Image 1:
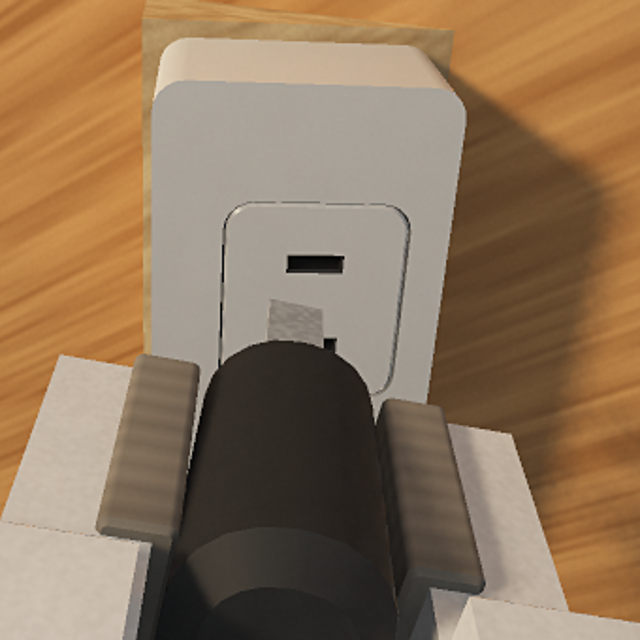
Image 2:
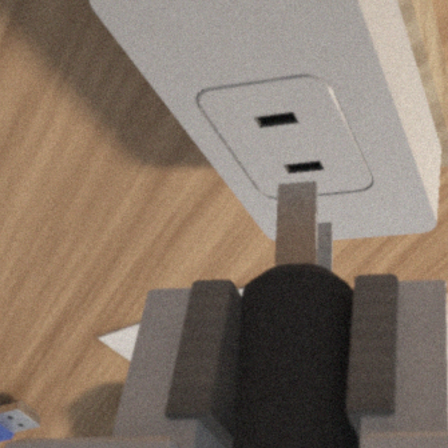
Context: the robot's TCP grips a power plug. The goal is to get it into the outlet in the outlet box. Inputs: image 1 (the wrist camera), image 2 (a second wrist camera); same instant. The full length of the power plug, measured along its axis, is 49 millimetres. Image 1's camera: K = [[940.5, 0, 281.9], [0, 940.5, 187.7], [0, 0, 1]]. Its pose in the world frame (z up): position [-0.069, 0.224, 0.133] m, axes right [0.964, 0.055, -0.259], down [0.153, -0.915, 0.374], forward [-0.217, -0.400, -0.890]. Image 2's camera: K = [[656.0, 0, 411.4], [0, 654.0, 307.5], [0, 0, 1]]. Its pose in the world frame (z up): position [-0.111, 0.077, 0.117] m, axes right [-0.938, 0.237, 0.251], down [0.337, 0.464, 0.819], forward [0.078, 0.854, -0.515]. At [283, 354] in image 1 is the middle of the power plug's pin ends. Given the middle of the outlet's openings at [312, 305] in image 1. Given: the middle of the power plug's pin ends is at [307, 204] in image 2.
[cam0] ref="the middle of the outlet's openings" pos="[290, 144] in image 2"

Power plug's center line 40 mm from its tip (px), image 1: [271, 597]
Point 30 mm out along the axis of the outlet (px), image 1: [339, 453]
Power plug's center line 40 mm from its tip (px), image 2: [302, 434]
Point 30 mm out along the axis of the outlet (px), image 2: [262, 288]
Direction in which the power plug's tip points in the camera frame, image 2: [-0.05, -0.91, 0.41]
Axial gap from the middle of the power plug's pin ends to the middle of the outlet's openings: 0.013 m
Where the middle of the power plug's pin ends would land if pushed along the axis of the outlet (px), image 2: [317, 145]
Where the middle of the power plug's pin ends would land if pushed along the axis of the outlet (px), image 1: [276, 298]
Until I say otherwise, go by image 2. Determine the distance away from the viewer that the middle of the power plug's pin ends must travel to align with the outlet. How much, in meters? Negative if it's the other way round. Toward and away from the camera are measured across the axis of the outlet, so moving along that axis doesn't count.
0.001
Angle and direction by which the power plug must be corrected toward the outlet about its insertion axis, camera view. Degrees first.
9° counterclockwise
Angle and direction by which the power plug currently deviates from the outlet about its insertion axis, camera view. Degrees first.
9° clockwise
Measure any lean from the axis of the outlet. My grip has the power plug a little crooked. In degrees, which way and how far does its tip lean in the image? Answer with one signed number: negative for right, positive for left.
7°
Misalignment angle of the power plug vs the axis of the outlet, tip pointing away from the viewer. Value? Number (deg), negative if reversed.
-1
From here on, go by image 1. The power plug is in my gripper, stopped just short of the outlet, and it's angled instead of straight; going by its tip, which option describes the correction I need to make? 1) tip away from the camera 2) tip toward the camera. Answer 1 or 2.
2
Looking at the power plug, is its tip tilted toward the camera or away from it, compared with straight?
away
